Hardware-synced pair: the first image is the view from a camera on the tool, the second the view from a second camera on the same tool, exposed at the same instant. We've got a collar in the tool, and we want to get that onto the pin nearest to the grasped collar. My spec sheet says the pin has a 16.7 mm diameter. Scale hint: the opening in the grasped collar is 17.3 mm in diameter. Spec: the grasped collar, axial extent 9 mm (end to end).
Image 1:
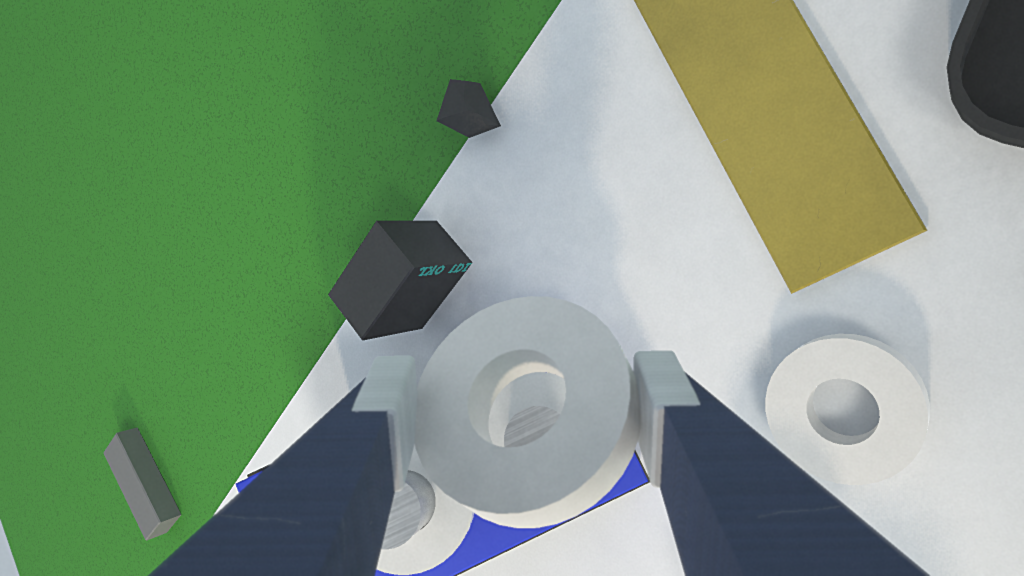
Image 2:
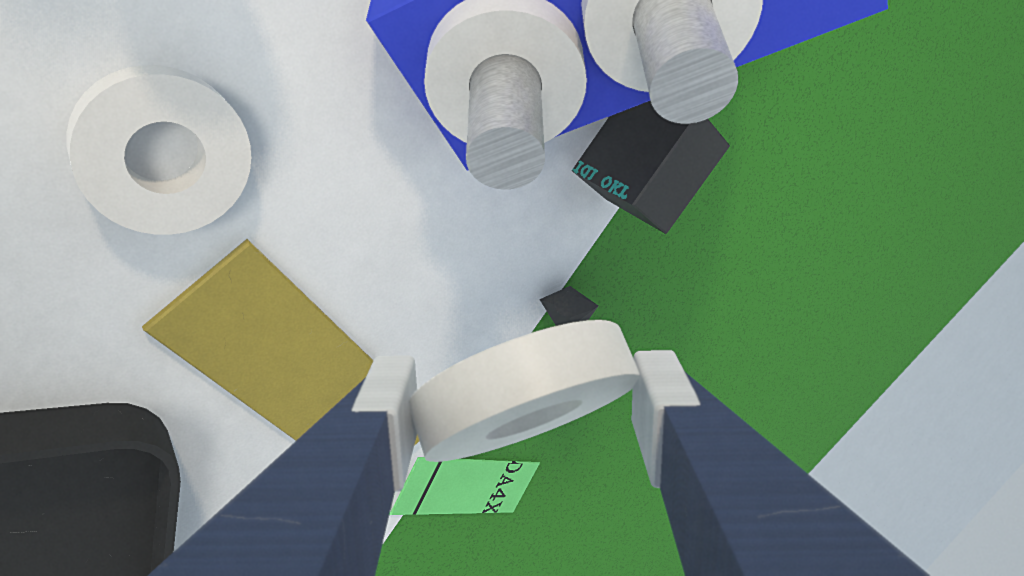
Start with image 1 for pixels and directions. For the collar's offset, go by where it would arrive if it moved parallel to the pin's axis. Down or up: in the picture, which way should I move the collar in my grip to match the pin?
down
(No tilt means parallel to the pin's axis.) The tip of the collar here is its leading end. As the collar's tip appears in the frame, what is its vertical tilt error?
Tip tilted down
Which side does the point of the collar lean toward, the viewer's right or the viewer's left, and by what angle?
The viewer's right, 19°
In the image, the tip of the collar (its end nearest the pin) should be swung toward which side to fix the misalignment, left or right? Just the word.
left
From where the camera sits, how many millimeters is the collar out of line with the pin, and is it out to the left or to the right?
1.5 mm, to the left
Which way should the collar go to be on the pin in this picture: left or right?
right
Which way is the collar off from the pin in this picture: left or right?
left
